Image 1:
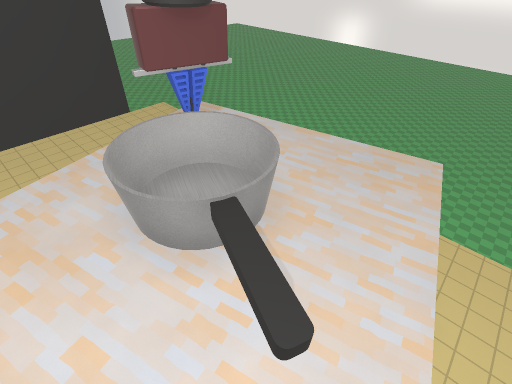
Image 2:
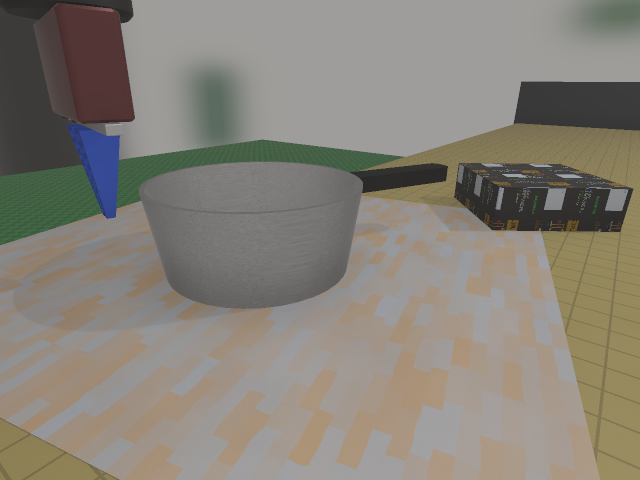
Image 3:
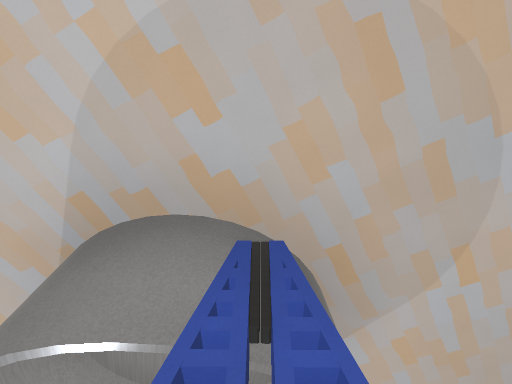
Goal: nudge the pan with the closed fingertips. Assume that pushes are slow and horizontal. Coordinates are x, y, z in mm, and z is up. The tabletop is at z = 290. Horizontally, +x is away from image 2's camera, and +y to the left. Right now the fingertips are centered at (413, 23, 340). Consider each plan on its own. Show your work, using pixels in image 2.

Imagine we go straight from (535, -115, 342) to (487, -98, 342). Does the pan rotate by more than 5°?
Center of mass: (264, 232)
Path: (310, 177) to (288, 189)
Looking along the push, its line passes 3 mm left of the center of mass.
That leaves almost no lever to turn it.
Answer: No

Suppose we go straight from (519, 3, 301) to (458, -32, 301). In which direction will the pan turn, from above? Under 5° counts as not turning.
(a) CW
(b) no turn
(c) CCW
Center of mass: (264, 232)
Path: (189, 220) to (208, 244)
Looking along the push, its line passes 38 mm right of the center of mass.
Pushing on the right turns it counterclockwise.
Answer: c

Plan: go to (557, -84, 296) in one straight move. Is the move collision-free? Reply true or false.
Path of the gripper's tip: (109, 215) to (281, 214)
Height above the table: 50 mm to 6 mm
After 18 mm, a finger hits the pan at (141, 188).
Answer: false

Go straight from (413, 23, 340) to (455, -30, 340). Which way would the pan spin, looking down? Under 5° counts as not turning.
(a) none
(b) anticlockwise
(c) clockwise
Center of mass: (264, 232)
Path: (109, 215) to (201, 200)
Looking along the push, its line passes 38 mm left of the center of mass.
Pushing on the left turns it clockwise.
Answer: c

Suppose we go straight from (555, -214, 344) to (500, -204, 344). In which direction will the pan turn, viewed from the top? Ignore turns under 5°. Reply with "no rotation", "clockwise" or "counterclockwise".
Center of mass: (264, 232)
Path: (405, 171) to (406, 184)
Looking along the push, its line passes 111 mm left of the center of mass.
Pushing on the left turns it clockwise.
Answer: clockwise

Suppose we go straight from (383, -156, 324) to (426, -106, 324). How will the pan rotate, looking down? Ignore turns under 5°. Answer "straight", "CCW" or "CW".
Center of mass: (264, 232)
Path: (366, 256) to (293, 233)
Looking along the push, its line passes 1 mm left of the center of mass.
That leaves almost no lever to turn it.
Answer: straight

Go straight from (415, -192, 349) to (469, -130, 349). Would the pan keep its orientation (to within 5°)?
Center of mass: (264, 232)
Path: (415, 205) to (325, 186)
Looking along the push, its line passes 48 mm right of the center of mass.
Pushing on the right turns it counterclockwise.
Answer: No.

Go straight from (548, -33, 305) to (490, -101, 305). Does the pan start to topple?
Center of mass: (264, 232)
Path: (231, 208) to (293, 227)
The push is 15 mm up, and the edge of the base is 70 mm past the center of mass.
Tipping takes table friction over about 4.7, and most tables have less.
Answer: No
